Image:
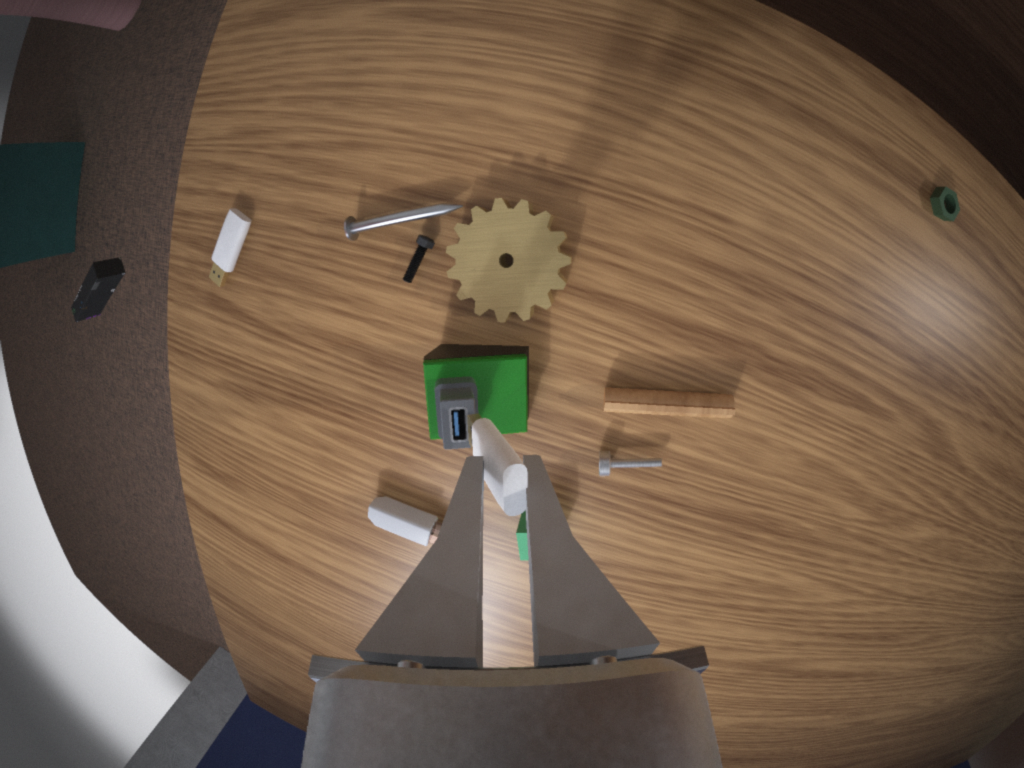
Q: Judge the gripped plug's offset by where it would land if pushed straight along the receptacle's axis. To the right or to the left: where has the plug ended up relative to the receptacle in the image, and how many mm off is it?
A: To the right, 5.3 mm

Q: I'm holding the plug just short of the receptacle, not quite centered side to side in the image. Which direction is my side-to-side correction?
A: Leftward.

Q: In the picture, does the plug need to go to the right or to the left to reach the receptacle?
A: It needs to go to the left.

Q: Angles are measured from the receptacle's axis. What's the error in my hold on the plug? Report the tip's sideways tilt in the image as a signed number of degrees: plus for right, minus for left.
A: -10°

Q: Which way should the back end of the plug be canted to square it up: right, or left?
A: It should be canted left.

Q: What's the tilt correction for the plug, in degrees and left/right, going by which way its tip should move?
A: 10° right

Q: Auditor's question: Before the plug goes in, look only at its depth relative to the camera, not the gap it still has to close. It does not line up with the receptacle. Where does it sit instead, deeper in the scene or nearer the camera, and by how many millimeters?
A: Deeper in the scene, 1.3 mm

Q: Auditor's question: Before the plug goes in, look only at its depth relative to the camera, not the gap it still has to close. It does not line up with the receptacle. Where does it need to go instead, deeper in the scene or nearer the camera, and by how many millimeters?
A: Nearer the camera, 1.3 mm
